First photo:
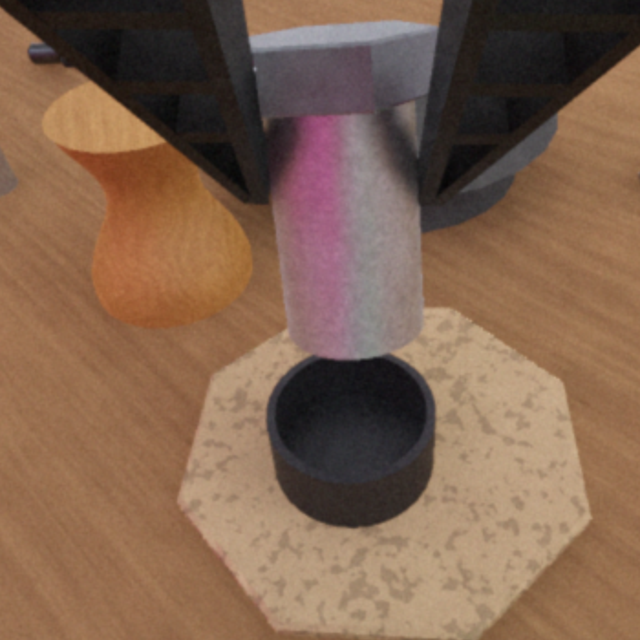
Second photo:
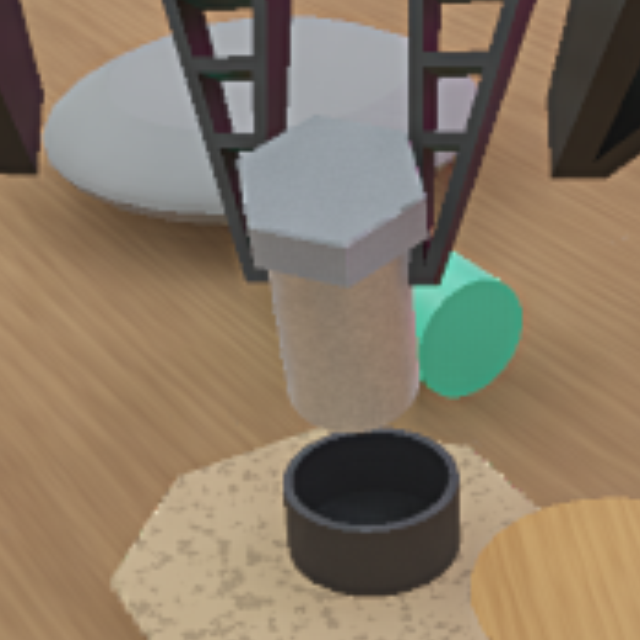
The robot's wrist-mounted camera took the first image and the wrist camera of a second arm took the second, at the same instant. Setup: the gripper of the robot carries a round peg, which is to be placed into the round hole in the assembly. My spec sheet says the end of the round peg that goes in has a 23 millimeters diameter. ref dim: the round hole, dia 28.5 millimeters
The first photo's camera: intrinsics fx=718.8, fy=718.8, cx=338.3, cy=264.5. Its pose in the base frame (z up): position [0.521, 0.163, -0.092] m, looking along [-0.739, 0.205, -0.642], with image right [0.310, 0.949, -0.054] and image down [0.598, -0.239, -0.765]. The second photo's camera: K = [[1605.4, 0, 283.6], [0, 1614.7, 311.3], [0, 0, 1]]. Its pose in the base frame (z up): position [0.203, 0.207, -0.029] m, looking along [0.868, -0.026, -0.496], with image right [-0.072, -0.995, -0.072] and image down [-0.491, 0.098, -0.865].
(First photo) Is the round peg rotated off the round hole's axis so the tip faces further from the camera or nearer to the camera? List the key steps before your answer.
Tip at [355, 324]
30 mm back along its center line: [341, 151]
If it were straight, that would be at [347, 174]
The difference has a component of 31.1 px further from the camera
At about 3.6 px/mm, that's 31.1 / 3.6 = 8.6 mm
Its upper end leans asin(8.6 / 30) = 17° that way, so its tip points nearer to the camera
Answer: Nearer

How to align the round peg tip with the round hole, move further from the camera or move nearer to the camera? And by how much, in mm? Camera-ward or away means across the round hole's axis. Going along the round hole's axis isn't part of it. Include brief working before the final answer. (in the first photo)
The first photo: tip at [355, 324], round hole at [350, 408]
The second photo: tip at [353, 381], round hole at [370, 477]
Let g be the gap along the axis, d the offset away from the first photo's camera, and s the offset to the right in the first photo
s ≈ 1.9 mm
In the first photo it looks 14.0 mm out along the axis: 0.63 g + 0.78 d - 0.01 s = 14.0
In the second photo it looks 16.5 mm out along the axis: 0.81 g - 0.57 d + 0.12 s = 16.5
Solving: g = 20.9 mm, d = 1.1 mm
Answer: Nearer, 1.1 mm

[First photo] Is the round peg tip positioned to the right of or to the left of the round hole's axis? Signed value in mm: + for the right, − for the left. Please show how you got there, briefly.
Tip at [355, 324], round hole at [350, 408]
Gap along the axis ≈ 20.9 mm
Pushed straight in, it lands at [360, 403]
Its miss has a component of 9.9 px to the right
Scale that way ≈ 5.33 px/mm
Offset = 9.9 / 5.33 = 1.9 mm
Answer: +1.9
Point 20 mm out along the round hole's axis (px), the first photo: [345, 333]
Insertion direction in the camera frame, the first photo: [0.05, 0.76, 0.64]
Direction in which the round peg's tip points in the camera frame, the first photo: [0.08, 0.92, 0.39]
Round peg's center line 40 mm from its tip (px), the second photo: [333, 212]
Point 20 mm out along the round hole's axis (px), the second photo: [365, 382]
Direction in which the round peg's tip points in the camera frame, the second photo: [0.11, 0.68, 0.72]
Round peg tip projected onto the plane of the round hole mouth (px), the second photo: [359, 480]

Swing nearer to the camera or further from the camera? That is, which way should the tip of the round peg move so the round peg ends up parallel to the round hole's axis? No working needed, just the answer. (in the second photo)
Nearer

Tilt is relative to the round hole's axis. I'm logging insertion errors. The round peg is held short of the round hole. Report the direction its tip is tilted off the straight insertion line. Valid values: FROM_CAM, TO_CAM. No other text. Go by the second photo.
FROM_CAM
